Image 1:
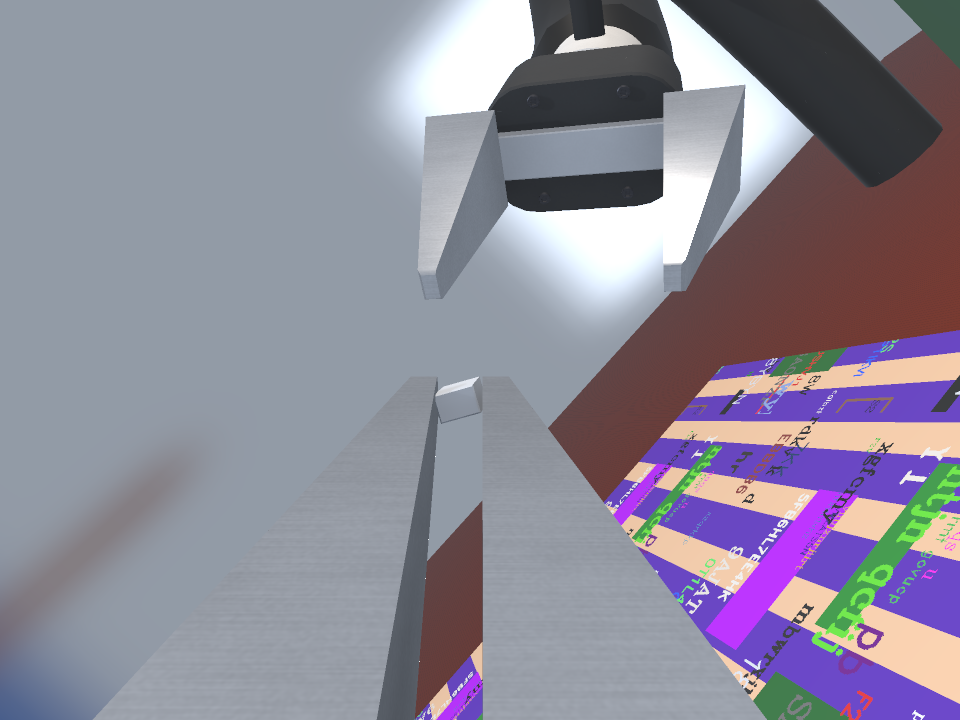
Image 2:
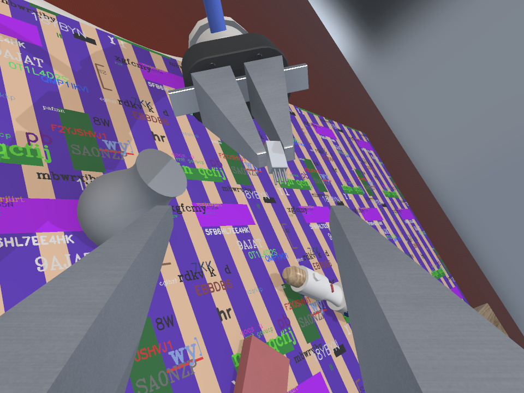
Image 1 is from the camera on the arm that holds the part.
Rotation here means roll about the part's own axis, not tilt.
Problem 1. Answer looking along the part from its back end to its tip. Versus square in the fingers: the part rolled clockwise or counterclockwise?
counterclockwise
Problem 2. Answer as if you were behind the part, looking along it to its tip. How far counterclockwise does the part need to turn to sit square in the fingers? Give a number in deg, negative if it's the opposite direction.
-16.2
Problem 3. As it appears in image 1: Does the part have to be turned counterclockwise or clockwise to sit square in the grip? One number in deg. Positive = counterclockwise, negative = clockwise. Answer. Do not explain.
-16.2
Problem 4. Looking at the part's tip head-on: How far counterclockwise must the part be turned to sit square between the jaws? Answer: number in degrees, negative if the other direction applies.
16.2
